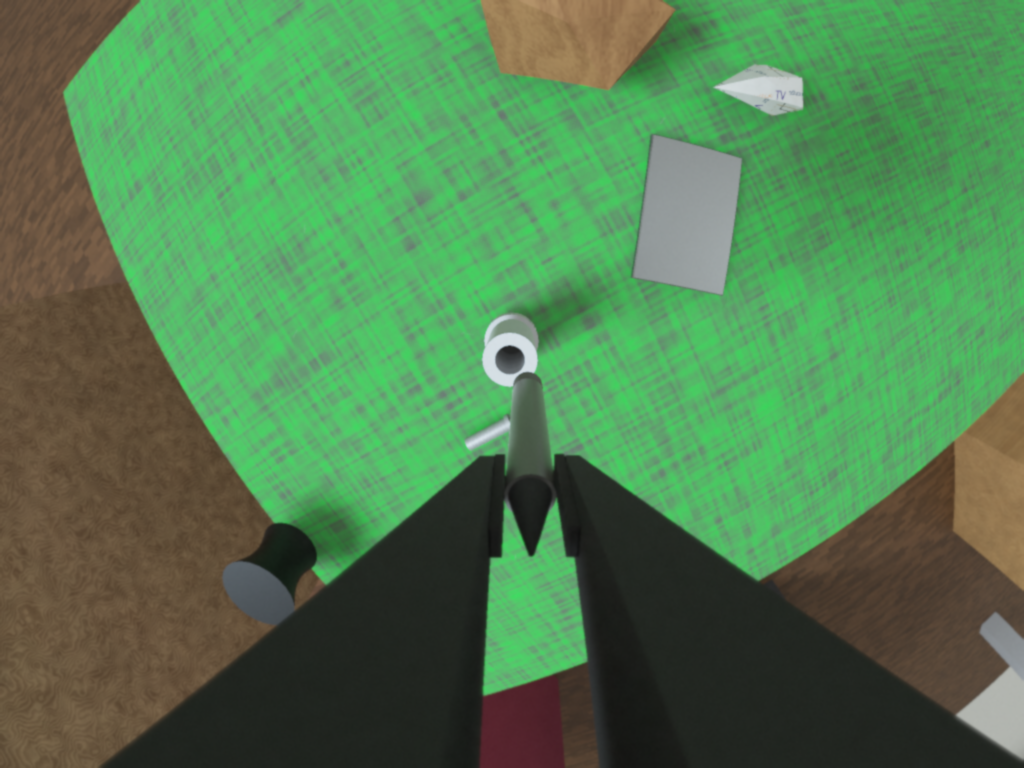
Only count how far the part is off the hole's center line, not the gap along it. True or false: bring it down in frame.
False
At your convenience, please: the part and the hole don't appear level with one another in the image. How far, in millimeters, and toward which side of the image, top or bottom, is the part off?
Toward the bottom, 5 mm
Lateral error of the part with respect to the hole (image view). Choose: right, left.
Right
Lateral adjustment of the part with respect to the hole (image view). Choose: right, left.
Left
